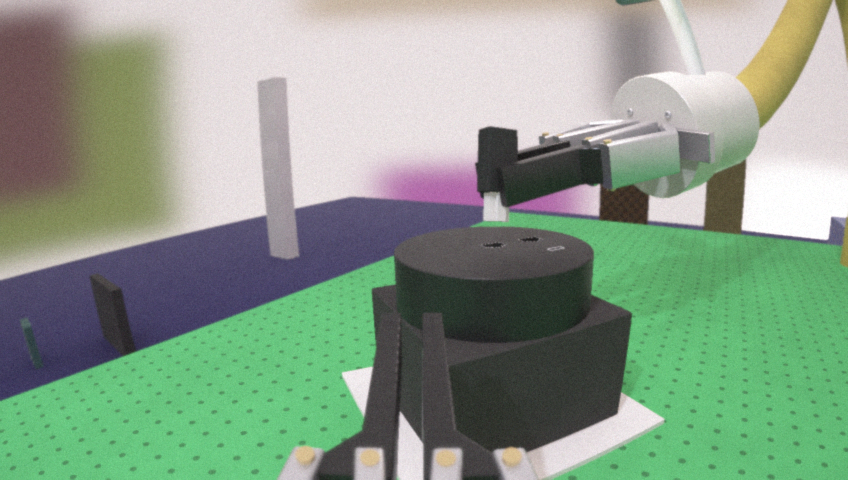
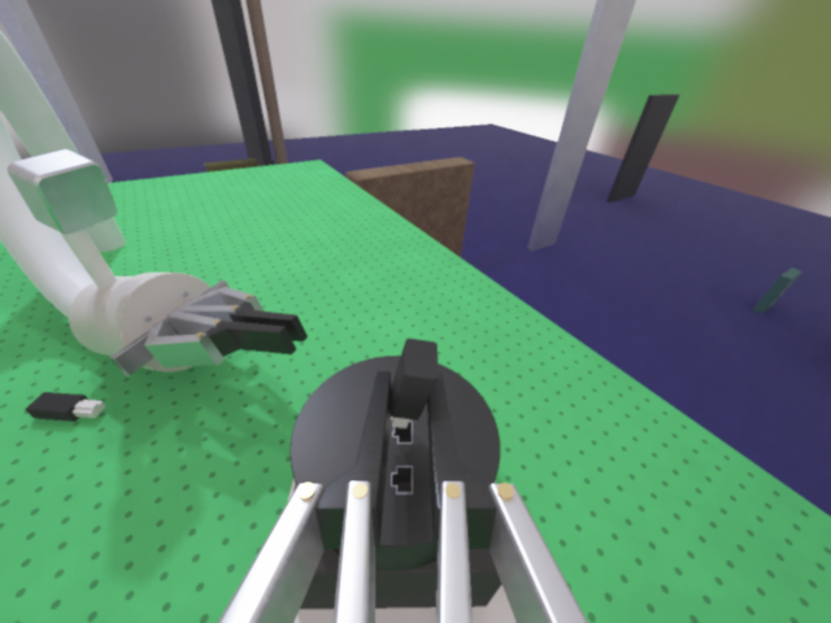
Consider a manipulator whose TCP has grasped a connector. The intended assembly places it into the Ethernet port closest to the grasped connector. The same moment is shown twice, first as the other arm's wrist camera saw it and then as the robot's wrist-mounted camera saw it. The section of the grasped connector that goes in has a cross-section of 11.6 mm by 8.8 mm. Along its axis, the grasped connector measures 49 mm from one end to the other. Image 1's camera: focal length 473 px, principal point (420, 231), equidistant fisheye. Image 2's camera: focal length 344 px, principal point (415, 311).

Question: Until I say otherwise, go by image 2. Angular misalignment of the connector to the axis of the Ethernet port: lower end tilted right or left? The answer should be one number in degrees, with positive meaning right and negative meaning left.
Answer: -9
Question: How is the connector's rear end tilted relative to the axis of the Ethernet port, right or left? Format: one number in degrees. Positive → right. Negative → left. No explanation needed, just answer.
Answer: 9
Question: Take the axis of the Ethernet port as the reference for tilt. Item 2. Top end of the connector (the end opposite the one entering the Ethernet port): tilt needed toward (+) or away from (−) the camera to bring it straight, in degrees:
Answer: -8°
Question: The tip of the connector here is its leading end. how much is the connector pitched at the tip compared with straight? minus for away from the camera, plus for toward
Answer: -8°
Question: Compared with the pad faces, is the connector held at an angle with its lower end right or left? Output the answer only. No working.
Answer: left
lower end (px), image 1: (496, 221)
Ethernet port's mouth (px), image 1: (493, 245)
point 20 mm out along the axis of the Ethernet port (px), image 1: (493, 208)
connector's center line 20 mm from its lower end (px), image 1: (497, 183)
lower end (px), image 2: (399, 416)
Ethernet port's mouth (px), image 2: (404, 431)
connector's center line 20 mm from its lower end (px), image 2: (407, 395)
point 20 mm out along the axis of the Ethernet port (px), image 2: (406, 407)
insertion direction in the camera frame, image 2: [-0.05, 0.78, 0.62]
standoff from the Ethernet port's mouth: 13.3 mm
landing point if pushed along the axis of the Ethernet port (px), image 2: (399, 431)
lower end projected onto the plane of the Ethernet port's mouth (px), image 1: (496, 246)
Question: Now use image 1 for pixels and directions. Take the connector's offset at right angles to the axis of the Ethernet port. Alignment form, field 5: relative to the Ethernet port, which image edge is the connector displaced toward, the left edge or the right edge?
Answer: Right edge
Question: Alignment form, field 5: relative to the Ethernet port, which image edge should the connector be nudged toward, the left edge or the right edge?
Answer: Left edge
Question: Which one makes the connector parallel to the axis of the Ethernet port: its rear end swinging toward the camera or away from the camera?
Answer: toward
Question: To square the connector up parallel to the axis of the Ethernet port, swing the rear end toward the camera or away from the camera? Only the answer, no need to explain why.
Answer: toward
